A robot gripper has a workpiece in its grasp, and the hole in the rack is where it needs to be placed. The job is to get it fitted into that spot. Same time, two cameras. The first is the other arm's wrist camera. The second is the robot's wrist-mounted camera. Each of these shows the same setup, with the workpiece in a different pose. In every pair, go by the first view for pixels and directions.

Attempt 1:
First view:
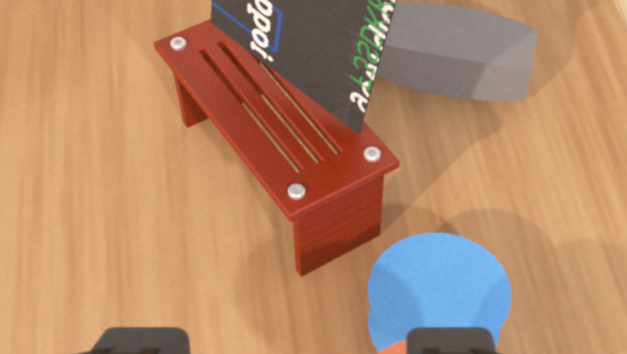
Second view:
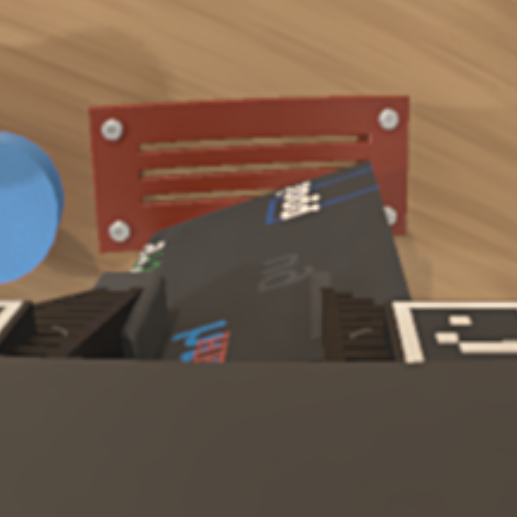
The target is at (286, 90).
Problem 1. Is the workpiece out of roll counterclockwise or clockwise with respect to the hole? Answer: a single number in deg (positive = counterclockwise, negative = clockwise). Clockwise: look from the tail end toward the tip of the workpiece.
19

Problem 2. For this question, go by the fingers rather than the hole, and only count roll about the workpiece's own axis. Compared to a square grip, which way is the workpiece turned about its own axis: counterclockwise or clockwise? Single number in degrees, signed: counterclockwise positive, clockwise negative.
19

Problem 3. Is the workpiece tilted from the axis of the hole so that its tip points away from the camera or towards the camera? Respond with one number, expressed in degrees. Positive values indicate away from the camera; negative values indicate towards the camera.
7

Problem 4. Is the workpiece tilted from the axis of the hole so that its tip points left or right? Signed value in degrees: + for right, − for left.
-8

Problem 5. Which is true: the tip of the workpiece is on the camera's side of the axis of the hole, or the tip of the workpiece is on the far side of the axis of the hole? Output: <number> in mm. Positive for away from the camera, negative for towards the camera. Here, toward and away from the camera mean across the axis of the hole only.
0
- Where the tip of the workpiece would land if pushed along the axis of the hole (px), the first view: (285, 90)
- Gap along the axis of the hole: 5 mm

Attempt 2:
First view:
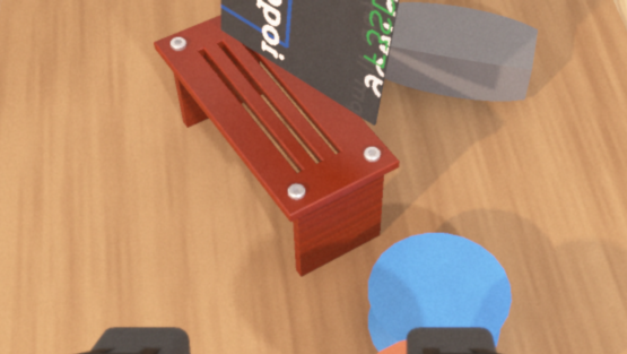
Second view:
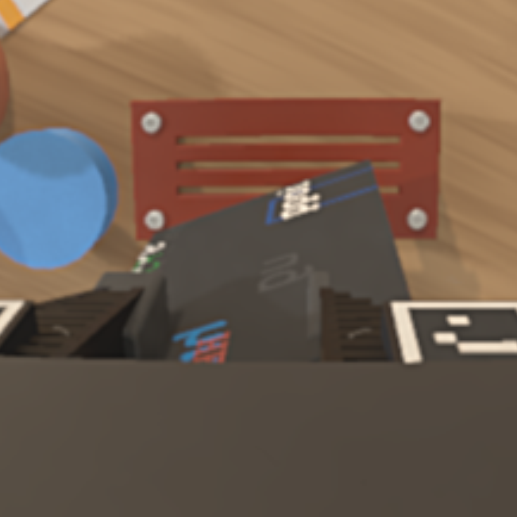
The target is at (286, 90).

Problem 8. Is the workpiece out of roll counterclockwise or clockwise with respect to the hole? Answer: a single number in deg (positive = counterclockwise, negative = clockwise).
19

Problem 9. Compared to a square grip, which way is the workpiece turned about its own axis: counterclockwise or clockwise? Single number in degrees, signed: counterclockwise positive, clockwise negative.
19

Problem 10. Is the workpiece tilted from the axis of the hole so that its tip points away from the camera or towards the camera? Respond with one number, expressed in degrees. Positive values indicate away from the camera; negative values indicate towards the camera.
-3

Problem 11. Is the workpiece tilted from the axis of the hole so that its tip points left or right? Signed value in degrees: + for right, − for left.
-6

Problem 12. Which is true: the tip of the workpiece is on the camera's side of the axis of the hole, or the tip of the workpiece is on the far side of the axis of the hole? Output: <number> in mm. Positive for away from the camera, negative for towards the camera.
-6
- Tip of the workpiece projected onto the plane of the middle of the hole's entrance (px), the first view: (297, 103)
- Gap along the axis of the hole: 11 mm

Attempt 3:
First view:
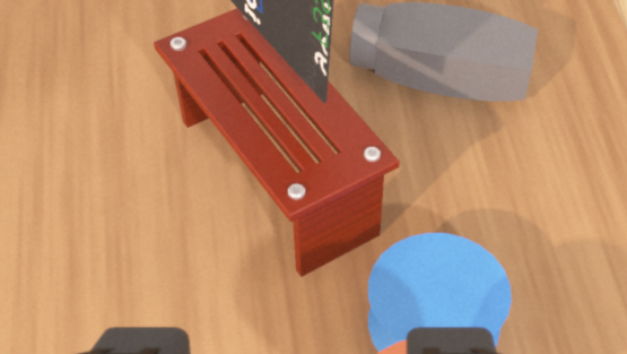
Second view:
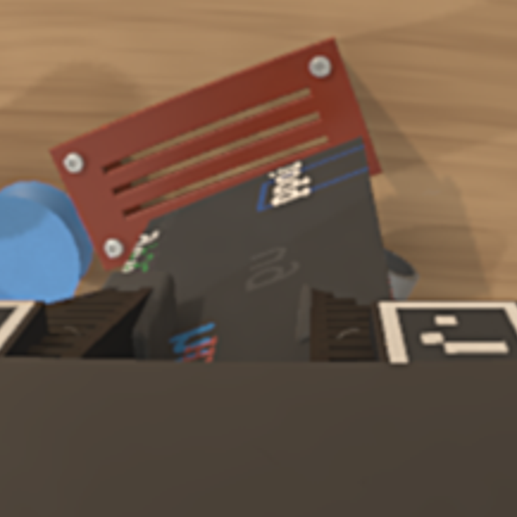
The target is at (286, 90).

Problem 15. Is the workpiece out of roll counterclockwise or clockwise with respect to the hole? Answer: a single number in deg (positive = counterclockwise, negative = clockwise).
2

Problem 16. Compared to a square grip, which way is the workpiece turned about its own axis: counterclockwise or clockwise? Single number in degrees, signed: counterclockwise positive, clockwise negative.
22

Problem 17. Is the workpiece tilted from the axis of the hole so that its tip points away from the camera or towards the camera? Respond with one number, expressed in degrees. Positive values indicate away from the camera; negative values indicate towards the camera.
0

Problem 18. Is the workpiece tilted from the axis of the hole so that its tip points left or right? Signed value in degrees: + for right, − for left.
-3

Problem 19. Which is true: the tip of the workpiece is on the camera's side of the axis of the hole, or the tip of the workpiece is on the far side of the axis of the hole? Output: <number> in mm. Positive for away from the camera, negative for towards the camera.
8
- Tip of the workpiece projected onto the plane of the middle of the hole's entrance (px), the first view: (272, 70)
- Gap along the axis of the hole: 10 mm

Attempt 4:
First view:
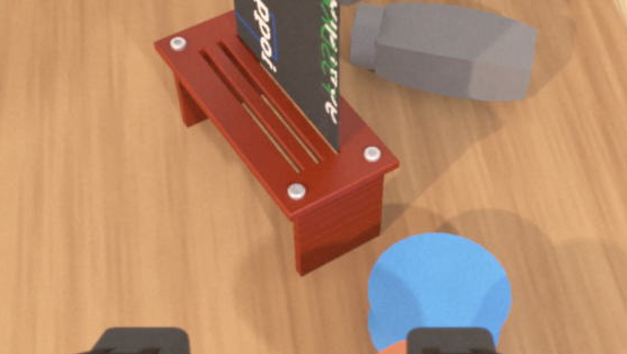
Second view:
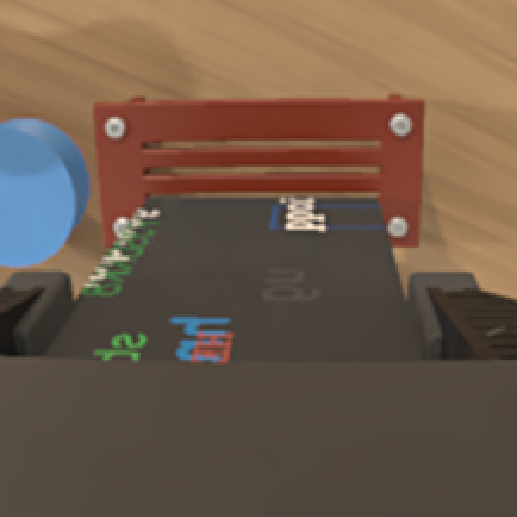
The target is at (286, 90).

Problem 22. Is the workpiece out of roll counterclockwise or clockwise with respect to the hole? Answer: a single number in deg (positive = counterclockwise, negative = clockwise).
0

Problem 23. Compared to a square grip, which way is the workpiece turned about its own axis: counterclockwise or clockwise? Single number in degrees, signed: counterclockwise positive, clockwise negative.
0

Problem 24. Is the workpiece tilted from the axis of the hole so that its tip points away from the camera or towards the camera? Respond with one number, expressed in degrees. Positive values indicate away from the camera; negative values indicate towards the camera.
0

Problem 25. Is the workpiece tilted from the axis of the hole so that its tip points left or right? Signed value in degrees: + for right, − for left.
0

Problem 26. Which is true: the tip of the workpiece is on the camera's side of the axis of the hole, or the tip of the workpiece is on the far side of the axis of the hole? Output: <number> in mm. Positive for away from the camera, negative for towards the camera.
0
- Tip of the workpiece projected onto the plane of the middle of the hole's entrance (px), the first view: (286, 90)
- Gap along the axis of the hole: 0 mm

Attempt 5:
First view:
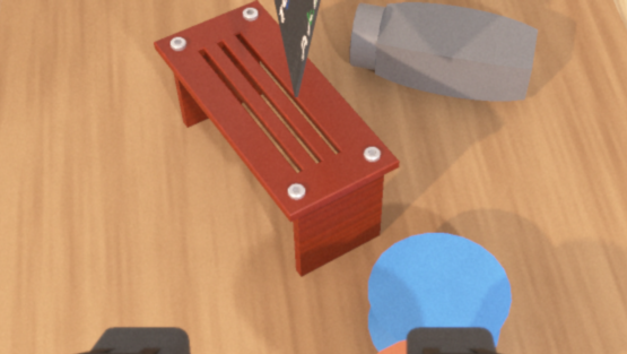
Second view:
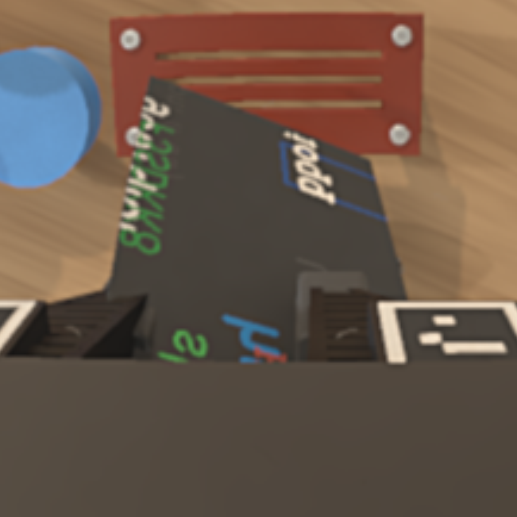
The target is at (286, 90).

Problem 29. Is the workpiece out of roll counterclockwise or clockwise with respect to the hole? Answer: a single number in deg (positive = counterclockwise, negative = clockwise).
-26

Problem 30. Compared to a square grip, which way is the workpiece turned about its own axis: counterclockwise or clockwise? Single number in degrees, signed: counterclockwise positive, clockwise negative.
-27

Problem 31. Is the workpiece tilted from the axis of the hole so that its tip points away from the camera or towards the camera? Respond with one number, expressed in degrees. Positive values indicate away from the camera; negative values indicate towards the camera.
-14

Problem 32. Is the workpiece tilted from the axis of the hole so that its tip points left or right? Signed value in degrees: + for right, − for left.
-14

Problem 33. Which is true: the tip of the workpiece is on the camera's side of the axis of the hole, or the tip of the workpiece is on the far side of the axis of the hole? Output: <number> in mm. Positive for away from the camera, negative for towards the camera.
0
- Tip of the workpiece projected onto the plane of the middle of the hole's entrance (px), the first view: (287, 90)
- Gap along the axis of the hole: 17 mm
